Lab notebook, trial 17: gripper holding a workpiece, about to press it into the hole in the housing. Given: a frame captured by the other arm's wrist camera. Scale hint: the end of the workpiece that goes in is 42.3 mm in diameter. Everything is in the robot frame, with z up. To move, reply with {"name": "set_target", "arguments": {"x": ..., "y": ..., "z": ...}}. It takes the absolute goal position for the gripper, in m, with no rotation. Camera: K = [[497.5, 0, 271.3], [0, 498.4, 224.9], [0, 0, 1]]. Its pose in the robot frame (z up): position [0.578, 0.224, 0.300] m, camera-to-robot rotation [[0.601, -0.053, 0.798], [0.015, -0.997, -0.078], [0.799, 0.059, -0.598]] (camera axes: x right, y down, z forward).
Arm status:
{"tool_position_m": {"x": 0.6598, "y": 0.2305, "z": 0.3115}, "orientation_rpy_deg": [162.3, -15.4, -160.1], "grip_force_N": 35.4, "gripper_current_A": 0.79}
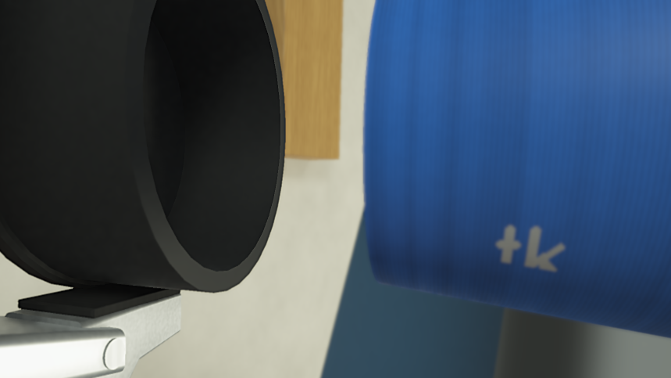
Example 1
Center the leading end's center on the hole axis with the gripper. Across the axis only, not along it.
{"name": "set_target", "arguments": {"x": 0.6640, "y": 0.2345, "z": 0.3102}}
